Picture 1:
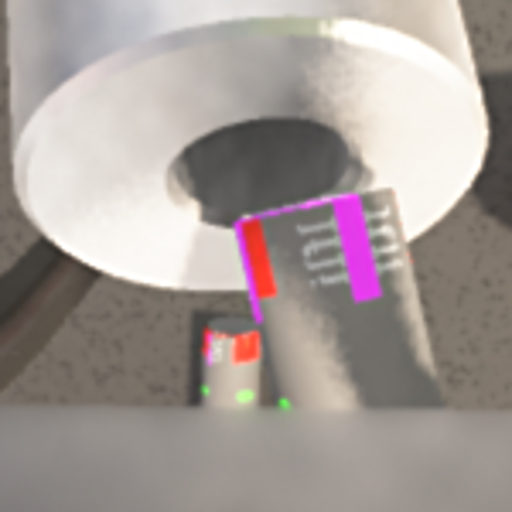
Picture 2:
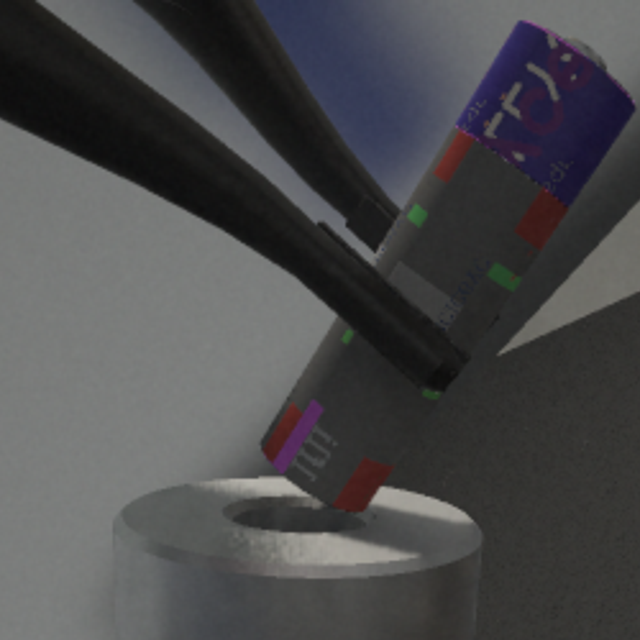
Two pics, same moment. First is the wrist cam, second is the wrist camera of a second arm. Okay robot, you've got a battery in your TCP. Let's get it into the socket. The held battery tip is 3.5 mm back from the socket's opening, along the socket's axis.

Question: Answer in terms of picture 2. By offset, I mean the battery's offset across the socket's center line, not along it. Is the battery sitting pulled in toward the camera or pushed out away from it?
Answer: Pushed out away from the camera, 3 mm.

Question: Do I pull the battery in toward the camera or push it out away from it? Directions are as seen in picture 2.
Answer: Pull it in toward the camera, 3 mm.

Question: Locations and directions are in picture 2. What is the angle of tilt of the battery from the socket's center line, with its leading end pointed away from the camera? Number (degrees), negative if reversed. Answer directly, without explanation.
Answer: 8

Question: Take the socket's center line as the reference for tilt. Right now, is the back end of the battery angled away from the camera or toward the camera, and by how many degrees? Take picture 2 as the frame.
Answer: Toward the camera, 8 degrees
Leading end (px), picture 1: (313, 203)
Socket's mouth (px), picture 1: (266, 176)
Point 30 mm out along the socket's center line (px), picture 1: (312, 496)
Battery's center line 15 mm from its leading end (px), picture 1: (351, 370)
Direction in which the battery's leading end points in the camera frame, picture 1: [-0.22, -0.98, -0.02]
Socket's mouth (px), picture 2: (299, 513)
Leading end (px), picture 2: (312, 477)
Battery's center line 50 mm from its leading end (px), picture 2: (579, 63)
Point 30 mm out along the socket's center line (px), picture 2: (308, 229)
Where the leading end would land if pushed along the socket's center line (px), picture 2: (311, 506)
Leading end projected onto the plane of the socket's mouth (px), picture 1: (308, 170)

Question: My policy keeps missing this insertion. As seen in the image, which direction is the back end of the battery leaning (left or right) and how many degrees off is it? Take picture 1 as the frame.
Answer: Right, 4 degrees

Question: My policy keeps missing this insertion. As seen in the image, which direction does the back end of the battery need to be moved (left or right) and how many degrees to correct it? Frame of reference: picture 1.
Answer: Left, 4 degrees
